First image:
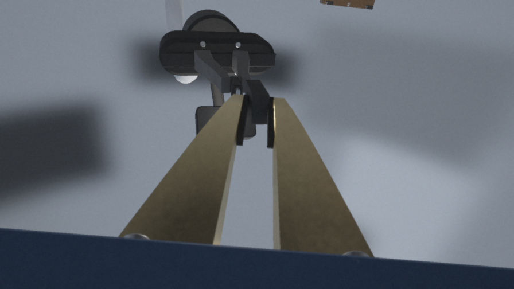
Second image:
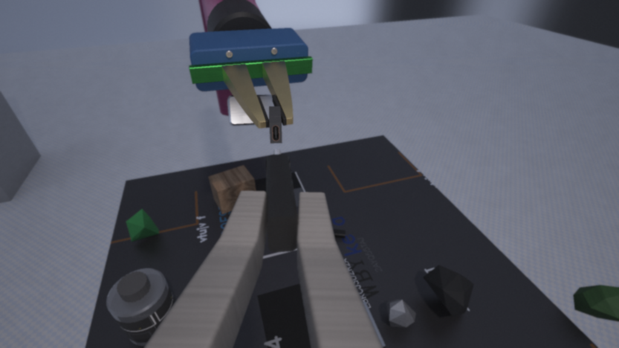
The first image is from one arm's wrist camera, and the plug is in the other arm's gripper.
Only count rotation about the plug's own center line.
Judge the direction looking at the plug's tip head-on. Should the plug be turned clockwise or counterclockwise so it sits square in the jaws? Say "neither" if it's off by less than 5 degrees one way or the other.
neither

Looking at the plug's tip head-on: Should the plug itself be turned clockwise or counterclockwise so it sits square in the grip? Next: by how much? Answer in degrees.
0 degrees
